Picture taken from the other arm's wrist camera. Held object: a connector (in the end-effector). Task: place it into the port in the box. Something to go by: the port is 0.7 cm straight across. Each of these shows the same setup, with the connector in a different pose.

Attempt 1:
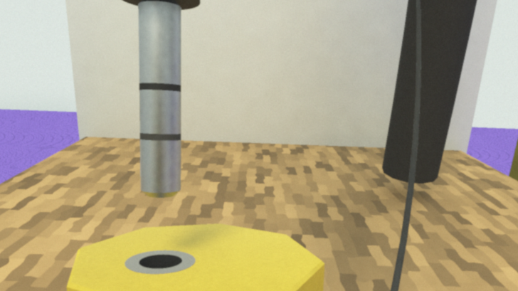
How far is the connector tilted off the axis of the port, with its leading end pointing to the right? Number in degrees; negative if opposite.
0
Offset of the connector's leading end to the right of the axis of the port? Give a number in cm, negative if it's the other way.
0.01
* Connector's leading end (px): (160, 195)
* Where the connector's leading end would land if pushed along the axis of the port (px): (161, 261)

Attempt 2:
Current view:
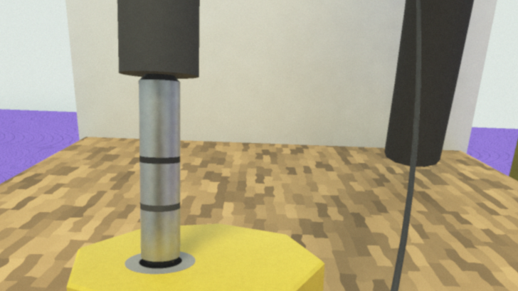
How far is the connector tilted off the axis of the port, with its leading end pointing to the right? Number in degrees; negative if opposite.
0
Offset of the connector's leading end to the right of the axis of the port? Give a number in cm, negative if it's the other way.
0.00
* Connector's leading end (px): (160, 260)
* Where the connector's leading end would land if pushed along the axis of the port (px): (160, 261)

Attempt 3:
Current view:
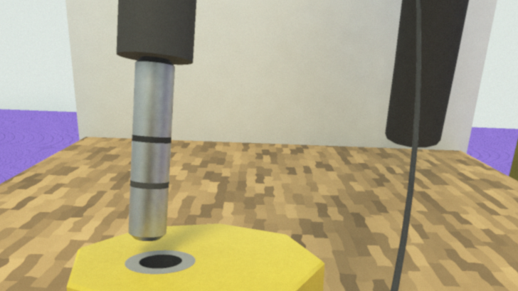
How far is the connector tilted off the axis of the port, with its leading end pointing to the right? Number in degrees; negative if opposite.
-3
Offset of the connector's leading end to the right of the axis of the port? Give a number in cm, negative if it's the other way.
-0.22
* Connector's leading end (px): (147, 237)
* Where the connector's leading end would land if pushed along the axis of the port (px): (147, 254)

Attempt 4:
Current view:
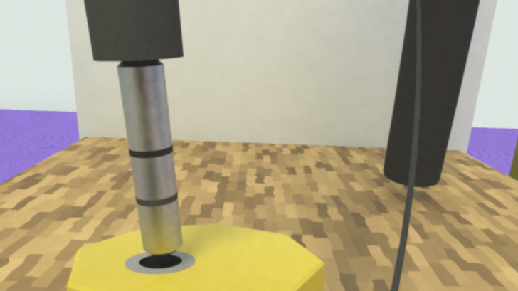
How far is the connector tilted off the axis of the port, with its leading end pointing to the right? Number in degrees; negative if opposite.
6
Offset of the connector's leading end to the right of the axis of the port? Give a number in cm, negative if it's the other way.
0.05
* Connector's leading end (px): (163, 249)
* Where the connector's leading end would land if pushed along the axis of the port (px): (163, 263)
